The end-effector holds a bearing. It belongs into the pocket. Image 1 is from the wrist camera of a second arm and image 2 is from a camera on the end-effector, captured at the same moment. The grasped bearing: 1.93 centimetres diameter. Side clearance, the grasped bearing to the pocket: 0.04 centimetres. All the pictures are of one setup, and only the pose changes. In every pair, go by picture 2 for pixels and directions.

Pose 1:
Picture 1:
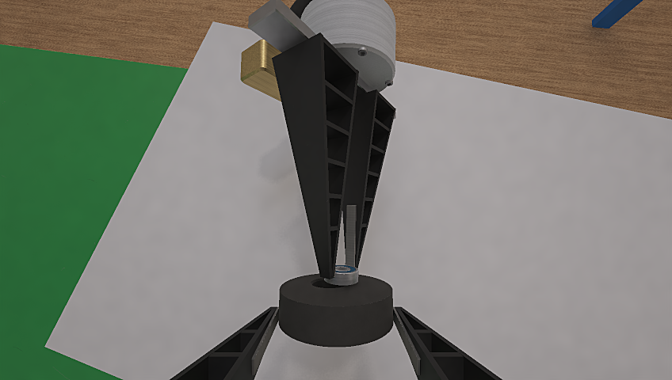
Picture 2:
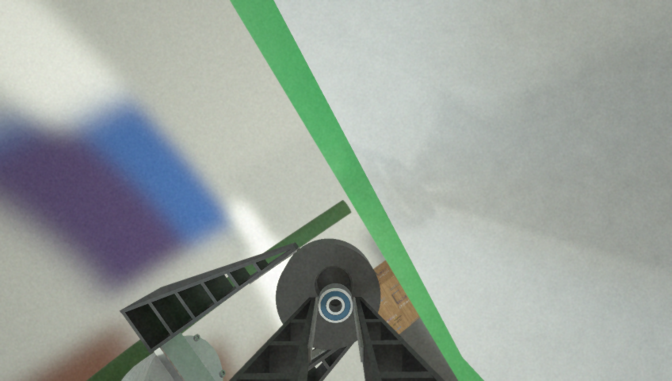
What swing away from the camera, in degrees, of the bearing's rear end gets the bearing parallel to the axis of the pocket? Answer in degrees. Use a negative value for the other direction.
-2.7
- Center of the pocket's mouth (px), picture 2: [333, 284]
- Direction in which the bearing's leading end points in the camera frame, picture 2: [-0.01, -0.04, 1.00]

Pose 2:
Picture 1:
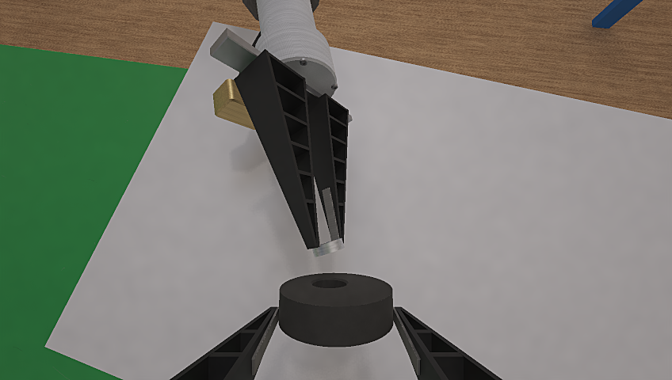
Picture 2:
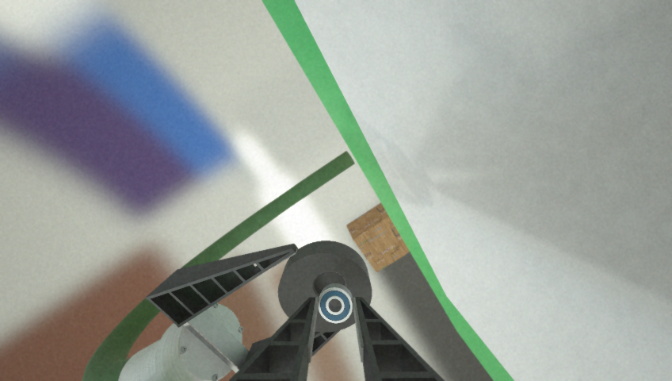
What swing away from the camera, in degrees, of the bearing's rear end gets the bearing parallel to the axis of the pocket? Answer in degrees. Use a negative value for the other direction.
16.6
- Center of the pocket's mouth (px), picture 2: [329, 285]
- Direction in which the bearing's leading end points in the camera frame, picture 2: [0.10, 0.01, 0.99]

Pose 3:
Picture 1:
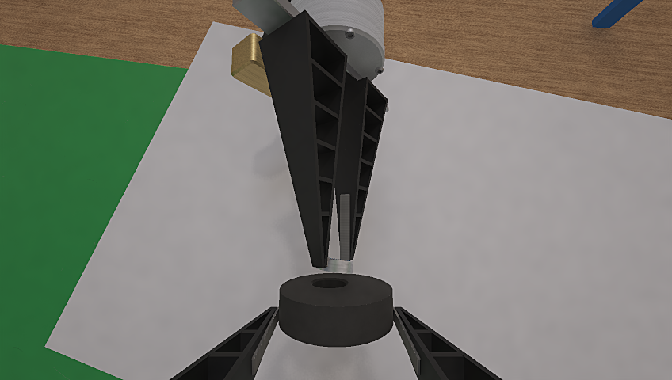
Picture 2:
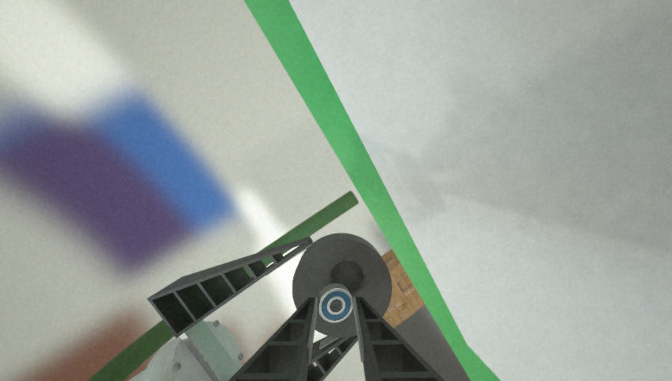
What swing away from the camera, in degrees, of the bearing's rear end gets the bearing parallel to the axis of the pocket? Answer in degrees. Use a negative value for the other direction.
-1.9
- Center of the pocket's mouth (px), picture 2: [347, 277]
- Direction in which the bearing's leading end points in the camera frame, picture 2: [-0.20, -0.06, 0.98]

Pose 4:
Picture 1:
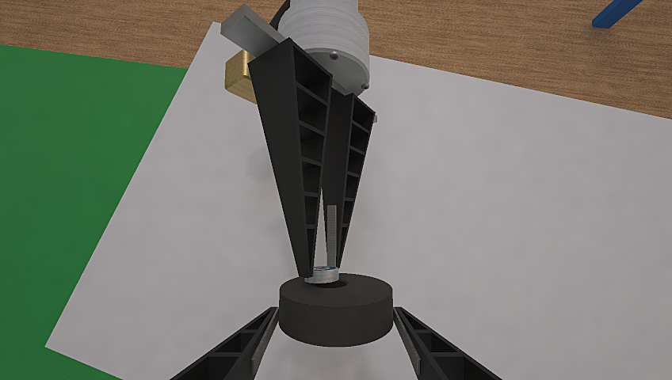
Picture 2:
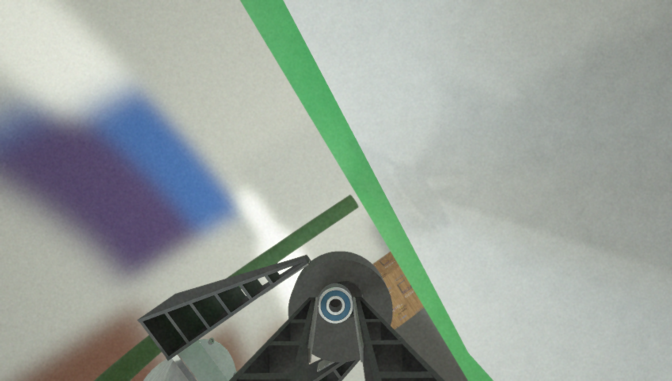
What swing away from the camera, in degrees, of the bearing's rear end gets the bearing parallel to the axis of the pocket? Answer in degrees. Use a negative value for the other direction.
4.0
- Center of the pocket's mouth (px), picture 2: [345, 299]
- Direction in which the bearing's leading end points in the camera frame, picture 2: [-0.03, 0.03, 1.00]

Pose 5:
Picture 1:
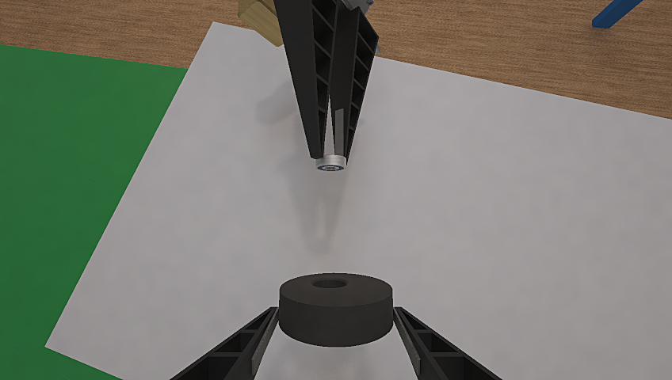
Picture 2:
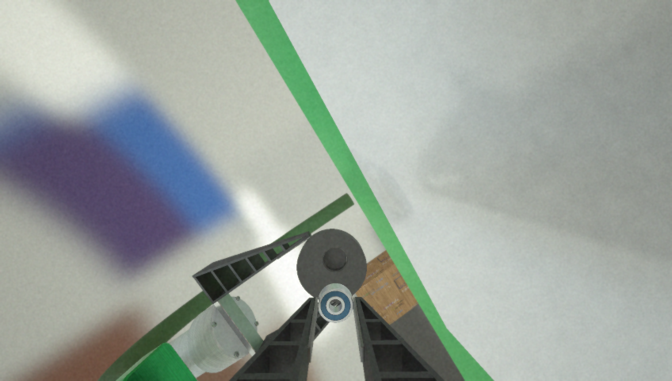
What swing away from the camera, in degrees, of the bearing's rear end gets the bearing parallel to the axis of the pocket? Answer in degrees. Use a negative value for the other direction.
0.0
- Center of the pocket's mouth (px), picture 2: [335, 259]
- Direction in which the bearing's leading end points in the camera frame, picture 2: [-0.01, -0.04, 1.00]

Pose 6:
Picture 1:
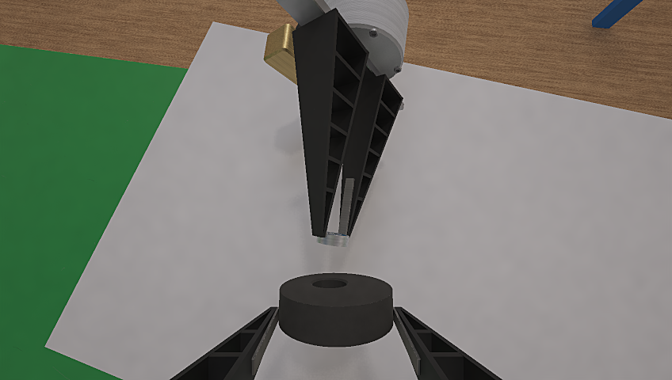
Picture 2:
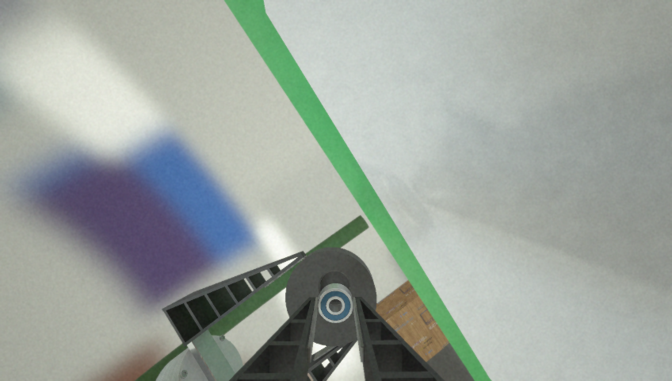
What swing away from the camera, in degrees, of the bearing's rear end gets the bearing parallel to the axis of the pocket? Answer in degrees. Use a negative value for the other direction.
-5.8
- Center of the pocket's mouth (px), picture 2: [334, 287]
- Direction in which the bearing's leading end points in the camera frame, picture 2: [-0.01, -0.04, 1.00]
